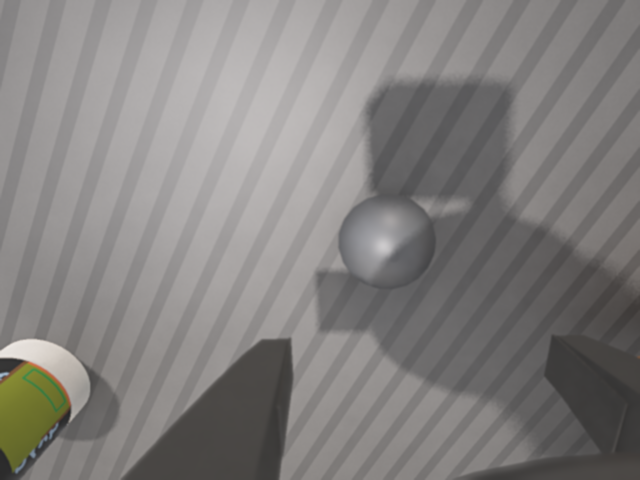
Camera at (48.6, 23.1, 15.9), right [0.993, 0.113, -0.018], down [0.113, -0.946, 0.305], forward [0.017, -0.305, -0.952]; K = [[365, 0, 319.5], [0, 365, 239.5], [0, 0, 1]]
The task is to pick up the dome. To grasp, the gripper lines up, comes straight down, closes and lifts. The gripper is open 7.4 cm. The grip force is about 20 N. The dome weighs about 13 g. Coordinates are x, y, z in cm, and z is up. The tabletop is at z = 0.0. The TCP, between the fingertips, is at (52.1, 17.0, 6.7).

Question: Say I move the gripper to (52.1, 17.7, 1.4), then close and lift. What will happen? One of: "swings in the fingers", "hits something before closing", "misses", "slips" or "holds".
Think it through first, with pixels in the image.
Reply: Open fingertips: (305, 268) and (480, 265)
Their height above the table: 1.4 cm
Way in: clear.
The fingers overlap it by 0.8 cm from their tips.
They meet a corner or a slope.
That's too steep for friction to hold.
Answer: slips

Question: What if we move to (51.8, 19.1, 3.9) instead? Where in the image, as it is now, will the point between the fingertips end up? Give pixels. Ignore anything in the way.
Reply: (403, 255)

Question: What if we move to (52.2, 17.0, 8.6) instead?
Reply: (442, 405)

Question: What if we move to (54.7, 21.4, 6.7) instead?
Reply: (553, 222)

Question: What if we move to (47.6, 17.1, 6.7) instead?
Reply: (267, 336)

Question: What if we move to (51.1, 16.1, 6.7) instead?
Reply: (381, 377)
